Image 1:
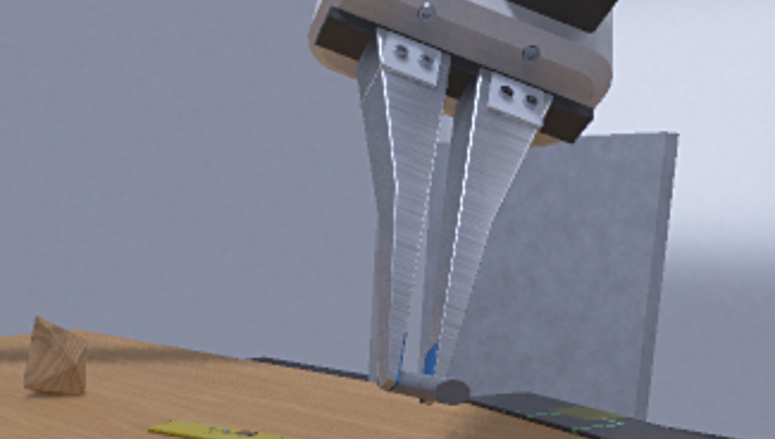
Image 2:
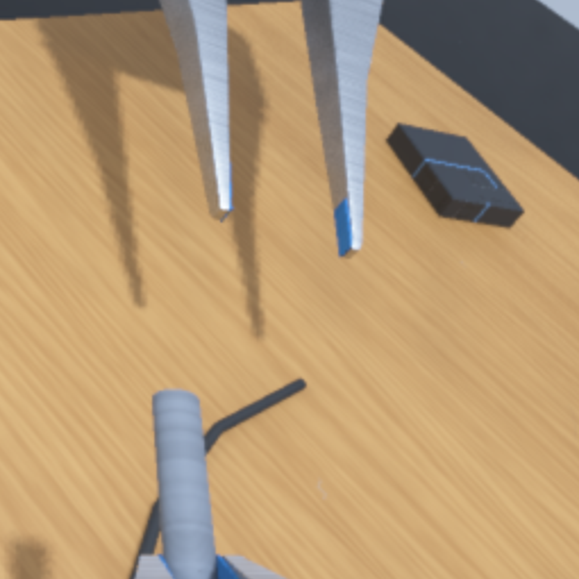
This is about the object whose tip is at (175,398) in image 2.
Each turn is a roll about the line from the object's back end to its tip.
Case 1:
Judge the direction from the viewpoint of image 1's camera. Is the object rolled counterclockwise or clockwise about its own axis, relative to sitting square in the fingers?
Counterclockwise
